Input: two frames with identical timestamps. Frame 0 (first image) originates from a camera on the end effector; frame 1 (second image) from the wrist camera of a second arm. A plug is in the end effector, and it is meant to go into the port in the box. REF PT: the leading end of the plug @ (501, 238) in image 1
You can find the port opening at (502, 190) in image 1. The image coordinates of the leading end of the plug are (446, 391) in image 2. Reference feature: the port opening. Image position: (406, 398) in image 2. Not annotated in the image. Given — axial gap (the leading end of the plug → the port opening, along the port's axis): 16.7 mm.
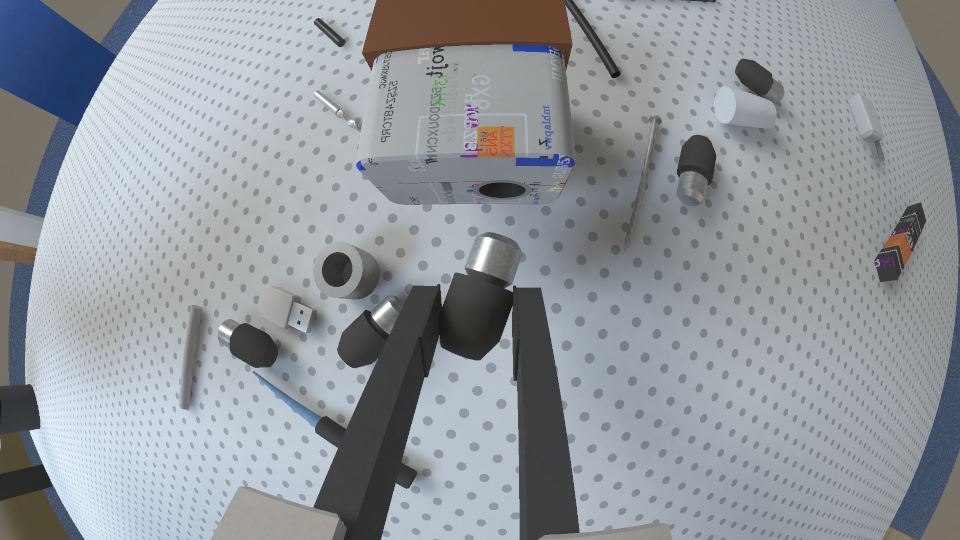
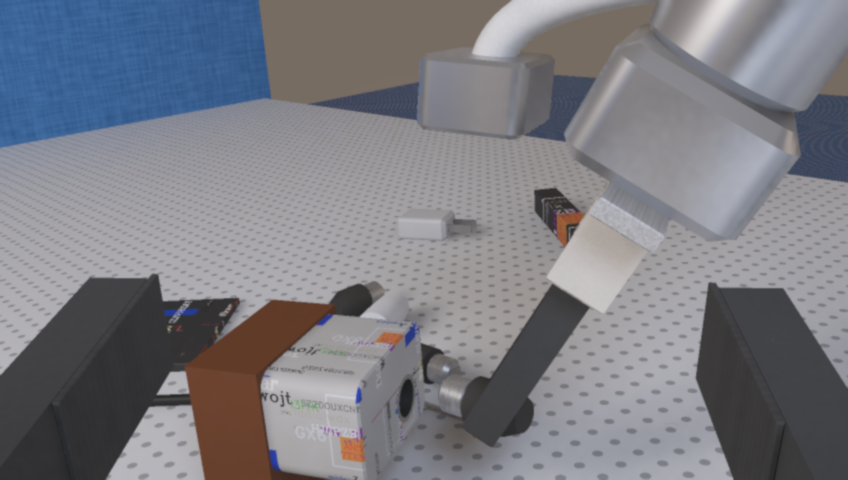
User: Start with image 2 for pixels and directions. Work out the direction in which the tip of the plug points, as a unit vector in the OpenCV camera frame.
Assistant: [-0.78, -0.14, 0.62]
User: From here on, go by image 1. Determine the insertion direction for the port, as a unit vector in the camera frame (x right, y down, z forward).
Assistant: [0.02, -0.99, 0.11]
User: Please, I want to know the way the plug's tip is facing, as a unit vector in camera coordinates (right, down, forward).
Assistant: [0.34, -0.94, 0.09]
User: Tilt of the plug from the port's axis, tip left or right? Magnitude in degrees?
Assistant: 19° right
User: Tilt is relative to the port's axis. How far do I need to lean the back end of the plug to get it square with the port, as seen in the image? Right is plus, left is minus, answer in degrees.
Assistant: 19°
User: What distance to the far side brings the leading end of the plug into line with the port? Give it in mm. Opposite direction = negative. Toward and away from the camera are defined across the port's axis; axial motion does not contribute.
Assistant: +5
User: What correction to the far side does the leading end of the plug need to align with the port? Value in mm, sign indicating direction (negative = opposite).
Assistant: +5
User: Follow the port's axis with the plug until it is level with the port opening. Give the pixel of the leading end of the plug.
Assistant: (501, 185)
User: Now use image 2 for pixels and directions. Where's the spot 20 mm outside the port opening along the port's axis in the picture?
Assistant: (455, 404)
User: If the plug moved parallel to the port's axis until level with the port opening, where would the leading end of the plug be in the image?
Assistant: (405, 387)
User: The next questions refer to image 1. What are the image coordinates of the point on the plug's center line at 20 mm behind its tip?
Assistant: (478, 303)
